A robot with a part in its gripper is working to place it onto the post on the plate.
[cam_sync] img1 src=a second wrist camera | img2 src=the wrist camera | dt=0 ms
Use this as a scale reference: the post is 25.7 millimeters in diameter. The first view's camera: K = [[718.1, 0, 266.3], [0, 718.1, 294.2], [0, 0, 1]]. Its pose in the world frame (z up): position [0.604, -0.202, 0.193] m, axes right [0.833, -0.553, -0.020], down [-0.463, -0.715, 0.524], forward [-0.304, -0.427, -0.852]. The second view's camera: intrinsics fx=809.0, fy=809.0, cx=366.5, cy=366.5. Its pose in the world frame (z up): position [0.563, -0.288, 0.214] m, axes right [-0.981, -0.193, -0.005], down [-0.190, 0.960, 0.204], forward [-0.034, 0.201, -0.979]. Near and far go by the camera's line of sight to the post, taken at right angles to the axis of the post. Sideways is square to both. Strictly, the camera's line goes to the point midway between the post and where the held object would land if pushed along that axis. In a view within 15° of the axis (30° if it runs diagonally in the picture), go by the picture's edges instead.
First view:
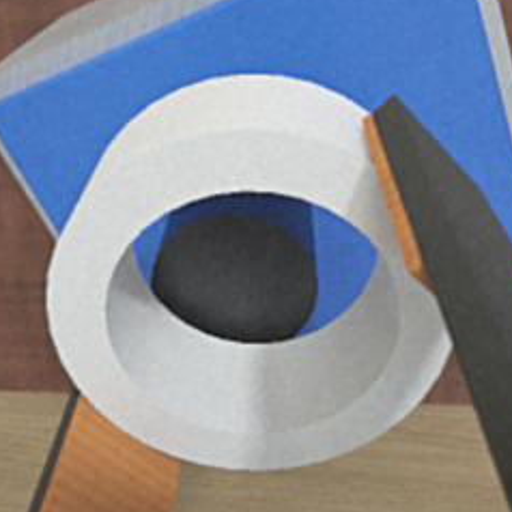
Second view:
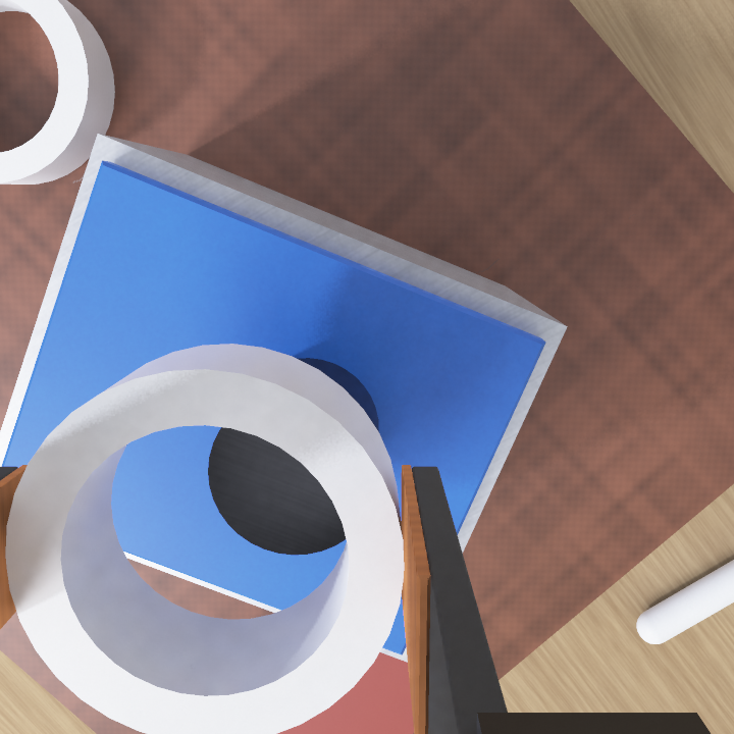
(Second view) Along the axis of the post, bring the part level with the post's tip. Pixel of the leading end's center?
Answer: x=235, y=500
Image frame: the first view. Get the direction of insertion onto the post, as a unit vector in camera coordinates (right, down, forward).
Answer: [0.02, -0.52, 0.85]
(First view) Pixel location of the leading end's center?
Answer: x=256, y=245
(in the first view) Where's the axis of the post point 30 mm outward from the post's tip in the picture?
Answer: x=219, y=421
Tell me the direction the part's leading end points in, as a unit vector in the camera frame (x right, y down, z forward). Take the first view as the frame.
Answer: [0.01, -0.54, 0.84]
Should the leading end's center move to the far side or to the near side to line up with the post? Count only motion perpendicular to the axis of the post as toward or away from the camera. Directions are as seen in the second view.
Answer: Near side
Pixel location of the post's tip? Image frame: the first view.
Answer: x=234, y=289
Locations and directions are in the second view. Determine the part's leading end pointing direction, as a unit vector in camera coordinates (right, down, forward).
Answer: [0.00, -0.18, 0.98]
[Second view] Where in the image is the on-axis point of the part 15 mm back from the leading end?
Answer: x=212, y=549
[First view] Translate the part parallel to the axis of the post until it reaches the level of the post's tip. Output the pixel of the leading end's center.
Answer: x=256, y=236
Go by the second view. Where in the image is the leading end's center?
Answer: x=231, y=507
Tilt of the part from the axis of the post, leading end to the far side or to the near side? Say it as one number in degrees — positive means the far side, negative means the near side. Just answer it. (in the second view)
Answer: 1
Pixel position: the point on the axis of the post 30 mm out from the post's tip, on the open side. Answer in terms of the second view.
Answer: x=269, y=563
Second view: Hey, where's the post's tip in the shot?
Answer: x=294, y=474
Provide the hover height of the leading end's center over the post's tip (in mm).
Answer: 3.0 mm
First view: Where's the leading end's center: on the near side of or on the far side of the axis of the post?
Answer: Near side
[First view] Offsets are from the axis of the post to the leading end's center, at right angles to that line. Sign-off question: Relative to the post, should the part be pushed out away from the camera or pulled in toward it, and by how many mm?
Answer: Out away from the camera, 9.5 mm
